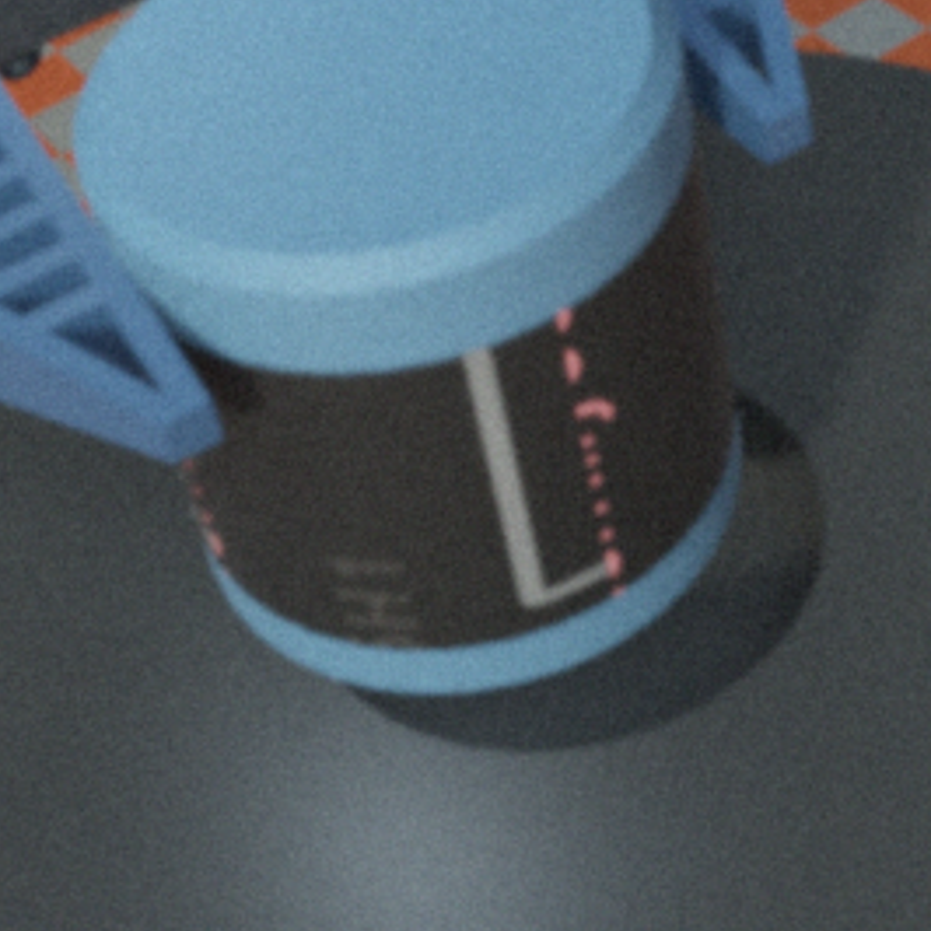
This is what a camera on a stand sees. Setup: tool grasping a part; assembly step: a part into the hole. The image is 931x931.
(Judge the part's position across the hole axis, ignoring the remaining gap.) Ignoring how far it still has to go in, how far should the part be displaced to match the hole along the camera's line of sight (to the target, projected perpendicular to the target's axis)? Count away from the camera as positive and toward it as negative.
+2.9 mm
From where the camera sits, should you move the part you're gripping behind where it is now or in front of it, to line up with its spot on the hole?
Behind
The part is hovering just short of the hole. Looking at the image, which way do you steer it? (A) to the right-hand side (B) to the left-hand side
A
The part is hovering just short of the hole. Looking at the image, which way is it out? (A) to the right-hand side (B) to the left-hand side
B
